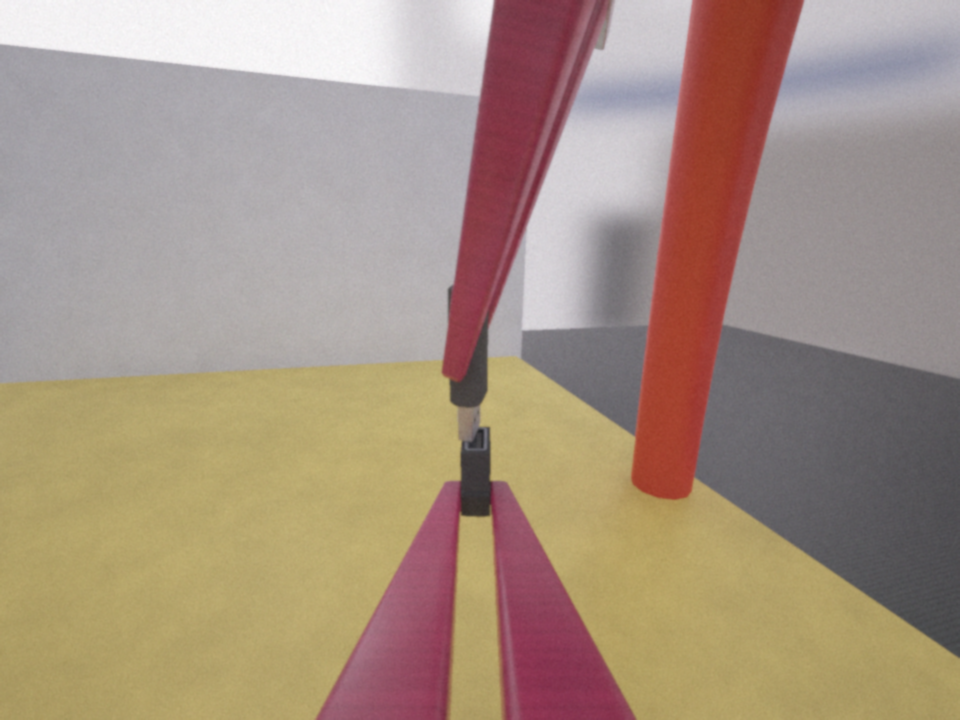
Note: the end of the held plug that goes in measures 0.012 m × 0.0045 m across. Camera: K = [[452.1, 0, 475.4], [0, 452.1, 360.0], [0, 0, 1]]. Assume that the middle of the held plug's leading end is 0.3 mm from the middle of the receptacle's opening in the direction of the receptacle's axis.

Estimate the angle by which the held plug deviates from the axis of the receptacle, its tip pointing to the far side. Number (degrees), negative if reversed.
+1
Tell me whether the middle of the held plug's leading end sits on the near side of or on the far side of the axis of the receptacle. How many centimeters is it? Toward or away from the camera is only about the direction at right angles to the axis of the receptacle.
Far side, 0.37 cm
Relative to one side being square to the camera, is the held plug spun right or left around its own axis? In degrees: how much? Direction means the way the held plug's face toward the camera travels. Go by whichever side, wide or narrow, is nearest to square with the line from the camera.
Left, 13°
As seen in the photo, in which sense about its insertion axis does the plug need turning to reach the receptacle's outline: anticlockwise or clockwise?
anticlockwise
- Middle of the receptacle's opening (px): [476, 438]
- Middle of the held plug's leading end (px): [469, 431]
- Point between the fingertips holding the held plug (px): [461, 364]
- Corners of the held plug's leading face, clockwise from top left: [466, 422], [480, 423], [472, 442], [457, 440]
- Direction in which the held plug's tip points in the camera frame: [0.00, 0.94, 0.35]
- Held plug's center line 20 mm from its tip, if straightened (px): [469, 371]
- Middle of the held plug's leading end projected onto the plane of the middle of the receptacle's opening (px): [469, 432]
